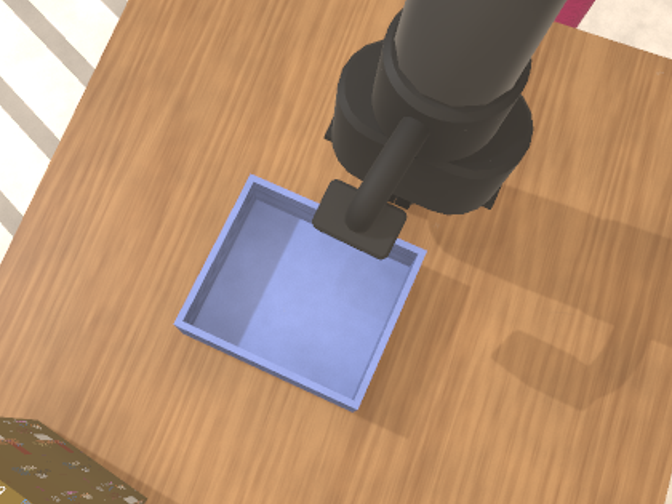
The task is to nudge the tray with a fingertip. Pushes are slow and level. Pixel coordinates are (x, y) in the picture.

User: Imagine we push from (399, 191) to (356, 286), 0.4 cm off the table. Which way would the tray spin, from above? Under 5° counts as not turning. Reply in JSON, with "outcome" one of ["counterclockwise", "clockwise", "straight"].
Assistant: {"outcome": "clockwise"}
